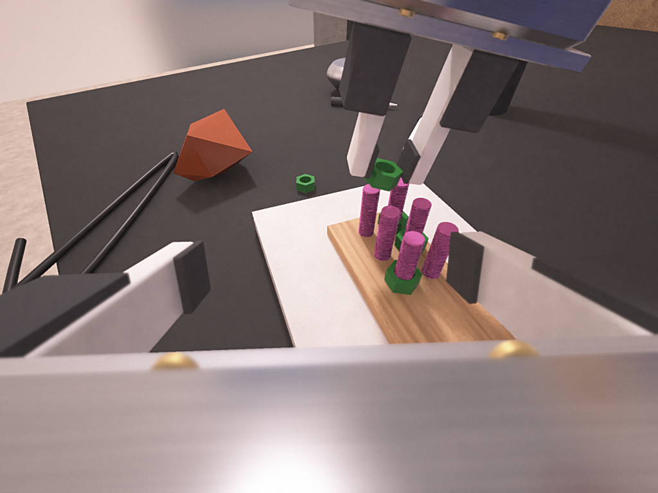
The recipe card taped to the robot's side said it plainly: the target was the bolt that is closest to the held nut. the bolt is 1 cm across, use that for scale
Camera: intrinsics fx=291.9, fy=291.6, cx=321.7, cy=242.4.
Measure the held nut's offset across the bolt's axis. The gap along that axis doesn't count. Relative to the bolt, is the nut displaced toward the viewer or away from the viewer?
Toward the viewer

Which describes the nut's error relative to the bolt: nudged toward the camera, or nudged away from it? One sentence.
It's nudged toward the camera.

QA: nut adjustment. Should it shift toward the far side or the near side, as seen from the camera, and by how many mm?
Far side, 5 mm

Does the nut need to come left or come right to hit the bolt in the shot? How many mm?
Left, 4 mm

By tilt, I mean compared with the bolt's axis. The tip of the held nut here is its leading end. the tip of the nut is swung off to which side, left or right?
left

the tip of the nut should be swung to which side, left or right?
right

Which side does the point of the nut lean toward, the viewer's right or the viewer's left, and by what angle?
The viewer's left, 11.1°
